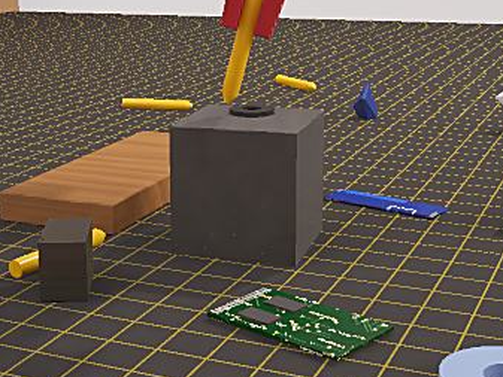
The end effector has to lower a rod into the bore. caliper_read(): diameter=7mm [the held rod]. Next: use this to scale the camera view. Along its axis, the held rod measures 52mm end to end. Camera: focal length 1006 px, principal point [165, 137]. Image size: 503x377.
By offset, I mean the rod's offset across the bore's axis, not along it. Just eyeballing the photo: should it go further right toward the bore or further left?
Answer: It should go further right.

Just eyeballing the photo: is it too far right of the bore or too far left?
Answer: It's too far left.

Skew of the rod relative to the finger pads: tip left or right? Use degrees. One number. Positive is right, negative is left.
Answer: 0

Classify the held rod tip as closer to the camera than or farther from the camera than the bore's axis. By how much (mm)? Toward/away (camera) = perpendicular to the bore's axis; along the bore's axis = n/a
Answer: Hard to tell from this view: probably between 7.0 mm closer and 7.0 mm farther. A closer look or another angle would help.

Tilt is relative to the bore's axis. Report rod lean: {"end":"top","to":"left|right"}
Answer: {"end":"top","to":"right"}

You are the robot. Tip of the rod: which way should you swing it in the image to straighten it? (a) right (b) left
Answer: a
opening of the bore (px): [251, 108]
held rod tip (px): [227, 102]
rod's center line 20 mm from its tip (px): [239, 56]
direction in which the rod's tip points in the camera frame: [-0.23, 0.92, 0.31]
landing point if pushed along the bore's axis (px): [227, 110]
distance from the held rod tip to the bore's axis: 11.0 mm
